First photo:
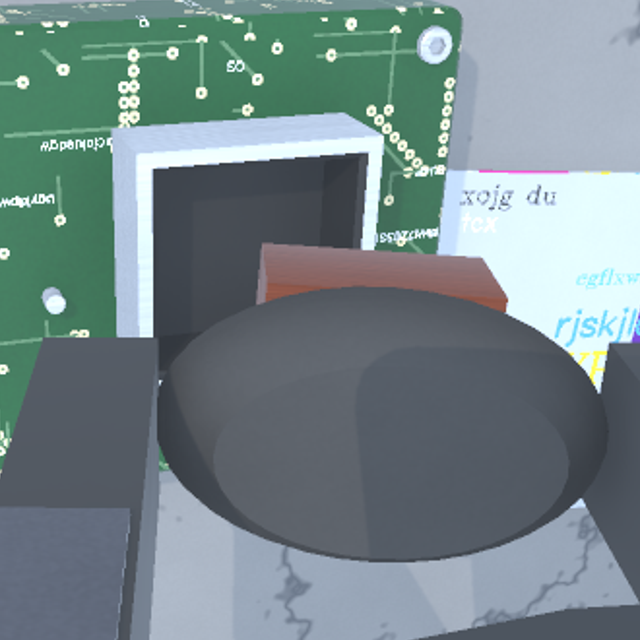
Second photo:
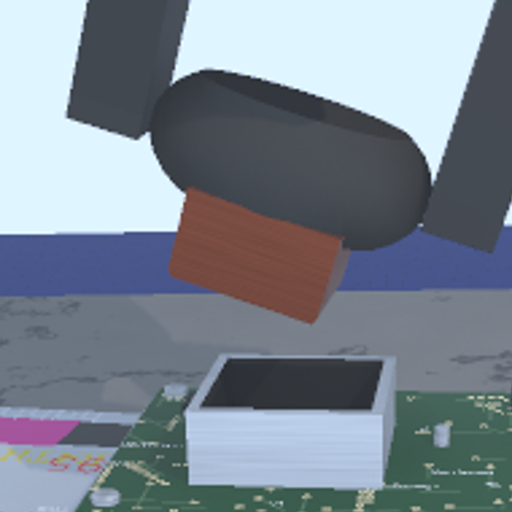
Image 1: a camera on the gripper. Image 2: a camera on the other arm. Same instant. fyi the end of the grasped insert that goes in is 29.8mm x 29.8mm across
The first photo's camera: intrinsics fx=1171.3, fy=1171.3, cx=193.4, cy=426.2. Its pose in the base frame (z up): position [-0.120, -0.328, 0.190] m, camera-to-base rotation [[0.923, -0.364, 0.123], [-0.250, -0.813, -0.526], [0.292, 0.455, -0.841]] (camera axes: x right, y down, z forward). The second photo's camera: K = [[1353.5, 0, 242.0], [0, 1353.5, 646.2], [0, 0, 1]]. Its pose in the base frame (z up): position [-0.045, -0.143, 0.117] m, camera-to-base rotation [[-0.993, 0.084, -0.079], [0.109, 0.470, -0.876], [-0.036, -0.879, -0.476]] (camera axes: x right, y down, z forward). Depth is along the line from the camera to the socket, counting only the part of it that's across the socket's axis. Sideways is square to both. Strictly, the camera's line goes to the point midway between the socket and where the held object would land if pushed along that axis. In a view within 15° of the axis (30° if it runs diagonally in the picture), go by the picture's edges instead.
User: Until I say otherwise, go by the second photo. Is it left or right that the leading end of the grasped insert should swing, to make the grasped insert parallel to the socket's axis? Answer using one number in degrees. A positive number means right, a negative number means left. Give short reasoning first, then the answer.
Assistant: Leading end at (256, 282)
30 mm back along its center line: (299, 128)
If it were straight, that would be at (251, 121)
The difference has a component of 47.3 px right
At about 5.35 px/mm, that's 47.3 / 5.35 = 8.8 mm
Its back end leans asin(8.8 / 30) = 17° that way, so its leading end points left
So: 17
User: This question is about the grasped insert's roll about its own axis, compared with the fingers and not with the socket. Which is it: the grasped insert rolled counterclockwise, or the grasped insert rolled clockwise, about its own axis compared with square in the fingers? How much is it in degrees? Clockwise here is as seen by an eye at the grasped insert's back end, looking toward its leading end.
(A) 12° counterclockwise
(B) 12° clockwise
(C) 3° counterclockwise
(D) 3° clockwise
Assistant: D
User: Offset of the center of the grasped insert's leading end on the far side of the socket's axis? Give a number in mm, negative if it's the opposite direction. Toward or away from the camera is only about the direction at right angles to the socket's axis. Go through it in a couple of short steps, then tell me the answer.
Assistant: The second photo: leading end at (256, 282), socket at (295, 382)
The first photo: leading end at (356, 347), socket at (259, 268)
Let g be the gap along the axis, d the offset away from the second photo's camera, and s the offset to the right in the second photo
s ≈ -7.2 mm
In the second photo it looks 19.7 mm out along the axis: 0.95 g + 0.3 d = 19.7
In the first photo it looks 17.6 mm out along the axis: 0.48 g + 0.72 d - 0.5 s = 17.6
Solving: g = 18.5 mm, d = 7.1 mm
So: 7.1
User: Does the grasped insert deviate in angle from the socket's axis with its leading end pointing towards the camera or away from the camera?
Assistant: away
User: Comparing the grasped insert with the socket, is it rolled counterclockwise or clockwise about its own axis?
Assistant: clockwise
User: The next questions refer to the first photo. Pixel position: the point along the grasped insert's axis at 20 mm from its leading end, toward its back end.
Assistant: (374, 410)
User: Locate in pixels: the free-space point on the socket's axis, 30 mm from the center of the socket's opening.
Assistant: (338, 348)
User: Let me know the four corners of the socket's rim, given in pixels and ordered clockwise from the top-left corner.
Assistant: (159, 175), (362, 159), (347, 351), (160, 374)
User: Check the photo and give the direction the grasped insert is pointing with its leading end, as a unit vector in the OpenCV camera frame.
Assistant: [0.01, -0.46, 0.89]
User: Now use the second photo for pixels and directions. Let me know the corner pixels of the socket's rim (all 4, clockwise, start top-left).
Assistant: (232, 359), (379, 360), (367, 409), (204, 406)
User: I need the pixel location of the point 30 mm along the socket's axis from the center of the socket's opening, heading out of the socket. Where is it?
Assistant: (292, 228)
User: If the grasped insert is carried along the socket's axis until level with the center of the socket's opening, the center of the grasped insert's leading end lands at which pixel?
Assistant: (259, 373)
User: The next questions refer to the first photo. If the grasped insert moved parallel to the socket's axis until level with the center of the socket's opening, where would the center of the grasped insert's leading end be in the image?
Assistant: (308, 300)
